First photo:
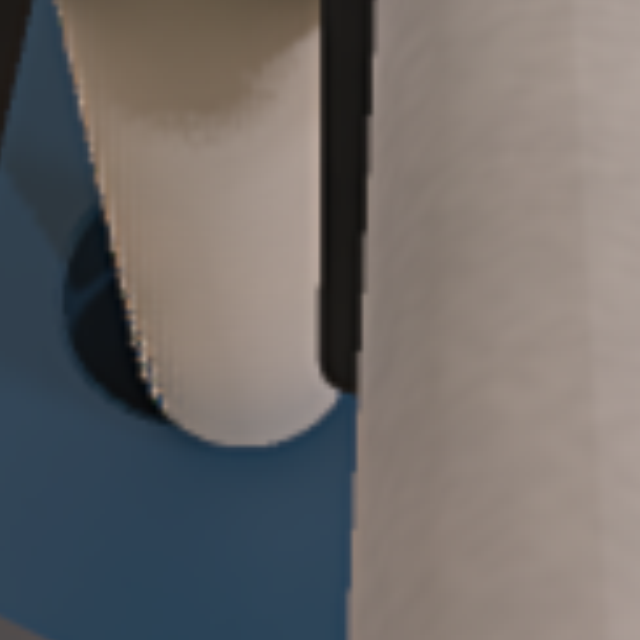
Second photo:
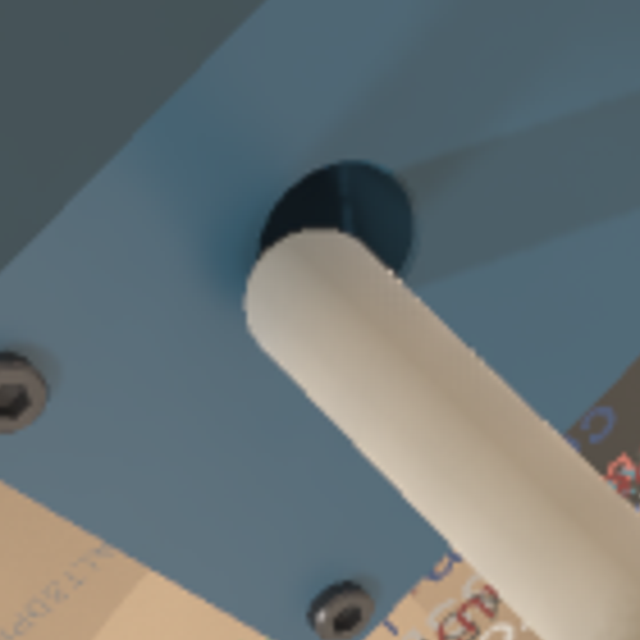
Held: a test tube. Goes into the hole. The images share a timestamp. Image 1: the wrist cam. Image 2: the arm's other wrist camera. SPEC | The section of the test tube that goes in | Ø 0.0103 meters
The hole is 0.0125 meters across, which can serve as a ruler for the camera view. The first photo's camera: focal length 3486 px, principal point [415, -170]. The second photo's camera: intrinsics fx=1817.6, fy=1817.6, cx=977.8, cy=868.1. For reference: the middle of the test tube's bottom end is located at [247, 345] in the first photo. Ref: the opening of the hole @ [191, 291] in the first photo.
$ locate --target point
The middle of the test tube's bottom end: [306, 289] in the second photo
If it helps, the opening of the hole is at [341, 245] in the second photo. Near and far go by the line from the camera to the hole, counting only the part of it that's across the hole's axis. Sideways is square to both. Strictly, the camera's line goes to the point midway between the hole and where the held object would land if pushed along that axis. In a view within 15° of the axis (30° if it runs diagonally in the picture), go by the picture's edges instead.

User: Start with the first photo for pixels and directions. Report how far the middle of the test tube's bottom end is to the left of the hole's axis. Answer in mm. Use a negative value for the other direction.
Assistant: -2

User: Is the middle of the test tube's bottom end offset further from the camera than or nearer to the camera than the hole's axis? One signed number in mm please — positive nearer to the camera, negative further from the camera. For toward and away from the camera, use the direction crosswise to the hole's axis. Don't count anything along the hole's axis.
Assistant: 4

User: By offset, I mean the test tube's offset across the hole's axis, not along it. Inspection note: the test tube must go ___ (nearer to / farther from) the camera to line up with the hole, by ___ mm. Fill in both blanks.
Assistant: Farther from, 4 mm

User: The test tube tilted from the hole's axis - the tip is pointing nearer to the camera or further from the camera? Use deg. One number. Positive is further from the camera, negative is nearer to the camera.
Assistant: 0
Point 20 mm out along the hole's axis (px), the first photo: [167, 151]
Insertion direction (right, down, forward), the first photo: [-0.01, 0.42, 0.91]
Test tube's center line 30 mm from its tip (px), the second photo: [546, 532]
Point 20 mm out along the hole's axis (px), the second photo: [496, 396]
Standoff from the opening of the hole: 2 mm
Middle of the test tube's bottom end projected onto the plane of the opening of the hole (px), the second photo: [288, 271]
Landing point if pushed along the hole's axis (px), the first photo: [249, 359]
